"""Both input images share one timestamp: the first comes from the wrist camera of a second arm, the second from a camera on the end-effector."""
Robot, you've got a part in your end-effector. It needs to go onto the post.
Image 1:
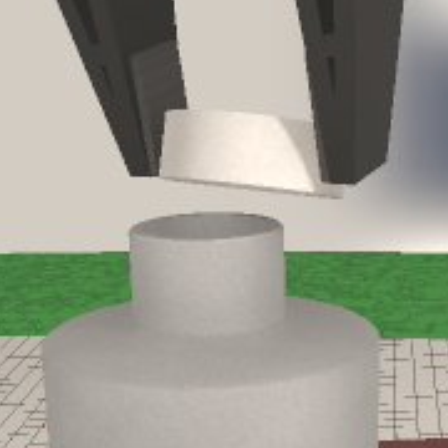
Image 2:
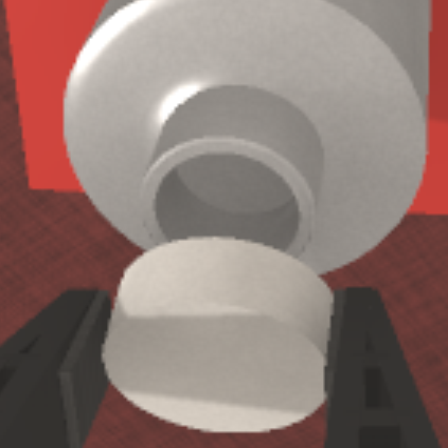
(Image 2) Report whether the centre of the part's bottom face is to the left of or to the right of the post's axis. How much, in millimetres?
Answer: 3.3 mm right
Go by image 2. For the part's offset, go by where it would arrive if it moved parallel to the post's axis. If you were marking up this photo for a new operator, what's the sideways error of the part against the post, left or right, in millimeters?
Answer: Right, 3.3 mm
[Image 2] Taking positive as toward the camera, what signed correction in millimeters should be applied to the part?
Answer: +12.9 mm
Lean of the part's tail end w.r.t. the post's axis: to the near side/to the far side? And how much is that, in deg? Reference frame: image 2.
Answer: 12° to the far side
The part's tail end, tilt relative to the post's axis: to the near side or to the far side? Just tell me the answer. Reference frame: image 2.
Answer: far side
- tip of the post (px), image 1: (206, 225)
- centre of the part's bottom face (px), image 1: (251, 188)
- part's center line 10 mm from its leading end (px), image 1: (257, 128)
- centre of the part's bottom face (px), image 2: (229, 306)
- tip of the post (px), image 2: (227, 212)
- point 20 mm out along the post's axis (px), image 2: (202, 307)
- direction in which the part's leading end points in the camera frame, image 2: [0.05, -0.71, 0.70]
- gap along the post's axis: 3.9 mm
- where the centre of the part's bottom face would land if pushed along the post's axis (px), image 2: (233, 288)
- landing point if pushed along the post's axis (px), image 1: (251, 211)
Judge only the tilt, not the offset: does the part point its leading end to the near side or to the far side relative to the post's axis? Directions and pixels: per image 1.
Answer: near side
